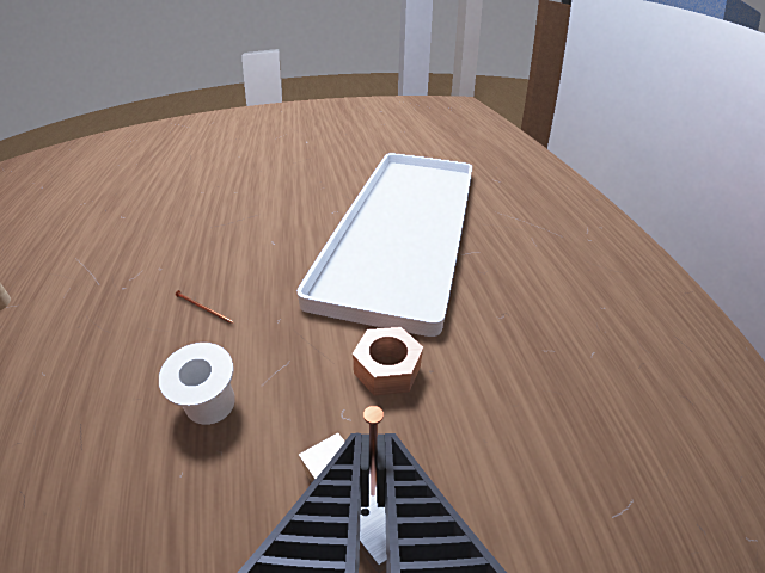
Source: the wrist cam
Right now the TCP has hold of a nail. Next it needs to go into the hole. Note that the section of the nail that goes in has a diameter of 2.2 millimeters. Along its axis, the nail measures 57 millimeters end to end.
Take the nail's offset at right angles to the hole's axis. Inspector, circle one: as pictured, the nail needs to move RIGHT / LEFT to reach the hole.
Left

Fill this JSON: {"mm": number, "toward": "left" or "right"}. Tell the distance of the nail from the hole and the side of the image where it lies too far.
{"mm": 3, "toward": "right"}

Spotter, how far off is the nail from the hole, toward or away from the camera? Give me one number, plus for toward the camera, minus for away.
-1 mm
